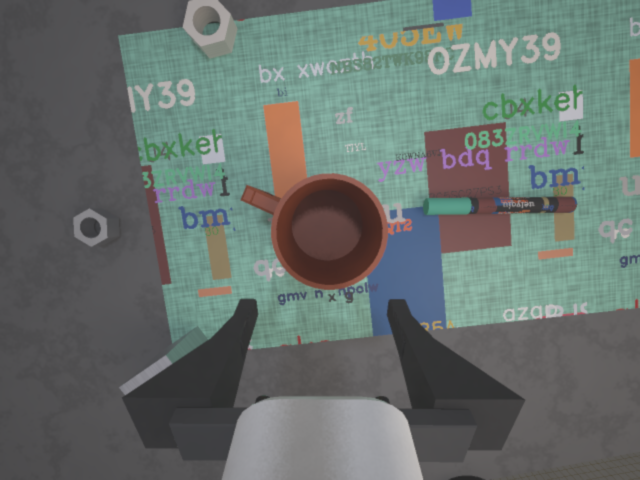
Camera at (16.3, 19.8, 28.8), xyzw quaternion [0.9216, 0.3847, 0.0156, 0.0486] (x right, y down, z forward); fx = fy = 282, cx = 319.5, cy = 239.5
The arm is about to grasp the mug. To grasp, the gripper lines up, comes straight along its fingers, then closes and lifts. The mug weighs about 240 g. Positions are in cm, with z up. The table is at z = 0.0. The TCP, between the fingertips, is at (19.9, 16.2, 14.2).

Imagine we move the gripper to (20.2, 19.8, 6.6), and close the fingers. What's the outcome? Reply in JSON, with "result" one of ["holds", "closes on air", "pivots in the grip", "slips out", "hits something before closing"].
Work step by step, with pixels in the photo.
Open fingertips: (313, 246) and (401, 246)
Their height above the table: 6.6 cm
Way in: a finger hits the mug at (306, 279).
Answer: {"result": "hits something before closing"}

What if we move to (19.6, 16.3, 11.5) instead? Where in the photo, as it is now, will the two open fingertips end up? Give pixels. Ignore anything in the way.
(265, 289) and (375, 289)

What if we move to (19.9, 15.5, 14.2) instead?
(248, 315) and (377, 316)

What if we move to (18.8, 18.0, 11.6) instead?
(275, 260) and (387, 260)

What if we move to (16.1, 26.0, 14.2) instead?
(339, 121) and (479, 120)
